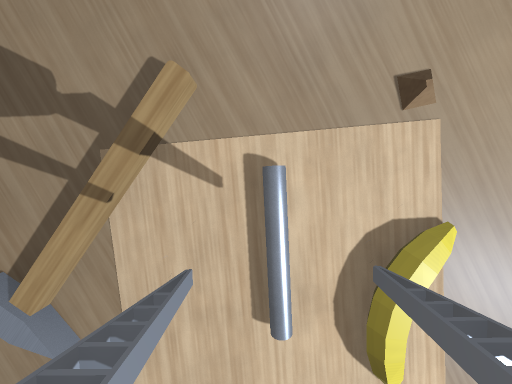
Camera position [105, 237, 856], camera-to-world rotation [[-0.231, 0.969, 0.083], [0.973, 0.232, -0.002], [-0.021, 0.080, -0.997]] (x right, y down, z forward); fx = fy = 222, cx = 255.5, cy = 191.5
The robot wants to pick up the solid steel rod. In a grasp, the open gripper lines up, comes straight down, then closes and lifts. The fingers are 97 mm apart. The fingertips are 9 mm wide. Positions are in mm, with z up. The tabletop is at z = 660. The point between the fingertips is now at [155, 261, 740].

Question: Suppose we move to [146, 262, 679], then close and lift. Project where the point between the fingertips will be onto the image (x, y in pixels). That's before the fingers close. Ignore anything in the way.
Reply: [278, 230]

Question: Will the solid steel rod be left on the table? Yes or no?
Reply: Yes

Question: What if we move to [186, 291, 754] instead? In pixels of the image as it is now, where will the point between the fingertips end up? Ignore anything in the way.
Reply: [328, 362]

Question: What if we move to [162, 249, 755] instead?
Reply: [255, 297]
